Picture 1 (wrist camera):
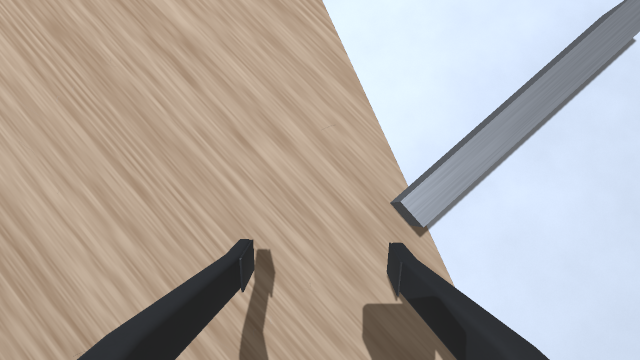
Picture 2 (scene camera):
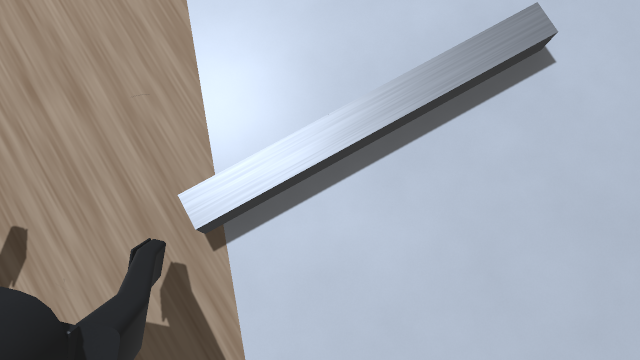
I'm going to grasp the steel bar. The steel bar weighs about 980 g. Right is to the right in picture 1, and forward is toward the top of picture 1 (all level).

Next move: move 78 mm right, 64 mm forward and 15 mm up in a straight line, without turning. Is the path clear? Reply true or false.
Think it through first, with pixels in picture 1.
Path of the gripper's tip: (320, 255) to (448, 151)
Height above the table: 23 mm to 37 mm
Nothing is in the way.
Answer: true
